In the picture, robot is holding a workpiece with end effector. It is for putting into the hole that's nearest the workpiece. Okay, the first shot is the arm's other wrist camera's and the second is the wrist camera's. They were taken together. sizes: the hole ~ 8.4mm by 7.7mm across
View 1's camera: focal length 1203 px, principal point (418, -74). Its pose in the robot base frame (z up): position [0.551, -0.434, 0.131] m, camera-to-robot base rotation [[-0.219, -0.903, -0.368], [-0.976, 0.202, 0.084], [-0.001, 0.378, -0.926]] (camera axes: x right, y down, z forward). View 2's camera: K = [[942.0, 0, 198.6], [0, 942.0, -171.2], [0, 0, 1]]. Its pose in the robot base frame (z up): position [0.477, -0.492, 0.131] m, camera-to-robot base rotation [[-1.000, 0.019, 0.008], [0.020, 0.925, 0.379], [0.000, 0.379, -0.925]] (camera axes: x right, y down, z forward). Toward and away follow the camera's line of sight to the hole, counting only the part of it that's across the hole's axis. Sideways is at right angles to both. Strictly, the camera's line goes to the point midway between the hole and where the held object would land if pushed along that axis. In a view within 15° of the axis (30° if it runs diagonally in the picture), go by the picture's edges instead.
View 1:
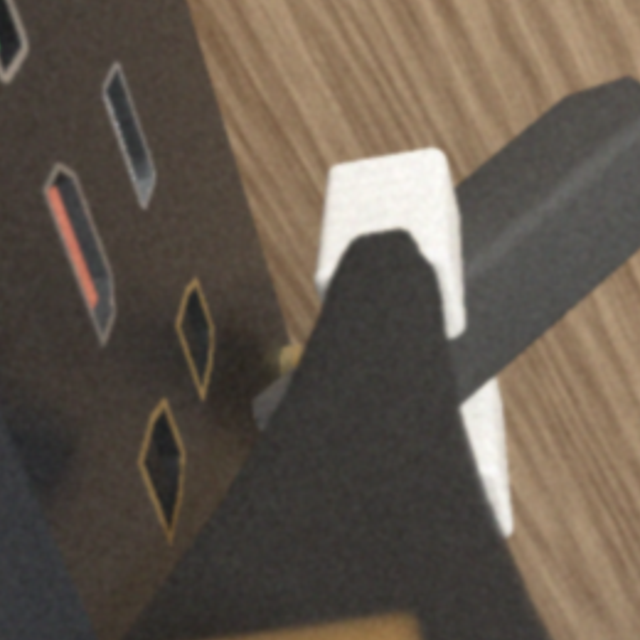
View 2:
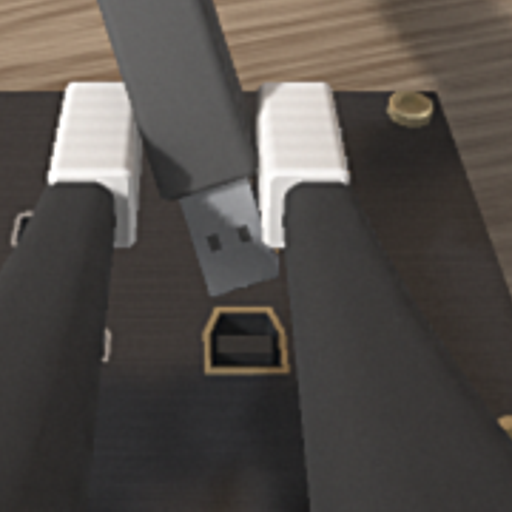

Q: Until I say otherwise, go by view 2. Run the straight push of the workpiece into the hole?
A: Not yet. Tilt the workpiece's back end 20° right and 24° towards the camera, pivoting on its tip. Then push it straight in.
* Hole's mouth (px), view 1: (164, 463)
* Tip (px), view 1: (278, 445)
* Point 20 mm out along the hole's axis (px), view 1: (385, 429)
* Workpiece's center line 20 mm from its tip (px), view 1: (453, 296)
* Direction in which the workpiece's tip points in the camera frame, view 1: [-0.78, 0.60, -0.20]
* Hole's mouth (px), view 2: (244, 339)
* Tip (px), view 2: (246, 273)
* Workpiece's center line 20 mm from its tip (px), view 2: (191, 105)
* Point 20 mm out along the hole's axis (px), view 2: (248, 209)
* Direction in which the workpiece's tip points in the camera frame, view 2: [0.31, 0.95, -0.05]
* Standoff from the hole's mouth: 10.4 mm
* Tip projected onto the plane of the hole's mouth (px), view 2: (244, 339)
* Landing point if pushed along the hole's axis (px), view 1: (164, 463)

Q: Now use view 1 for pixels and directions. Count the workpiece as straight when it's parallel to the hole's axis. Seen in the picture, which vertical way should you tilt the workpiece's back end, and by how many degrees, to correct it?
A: Down, 31°
